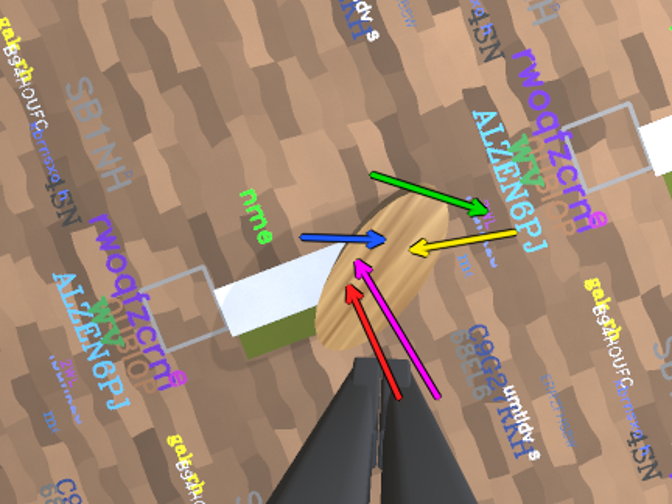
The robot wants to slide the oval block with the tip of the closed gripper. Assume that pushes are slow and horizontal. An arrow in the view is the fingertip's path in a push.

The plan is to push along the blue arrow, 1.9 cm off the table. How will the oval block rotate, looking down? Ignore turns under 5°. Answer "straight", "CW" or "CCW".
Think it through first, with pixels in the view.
The push goes from (302, 237) to (382, 239).
In the view, it goes mostly right.
The center of mass is at (382, 262).
The push's line passes above the center of mass.
Pushing right, above the center of mass, turns it clockwise.
Answer: CW
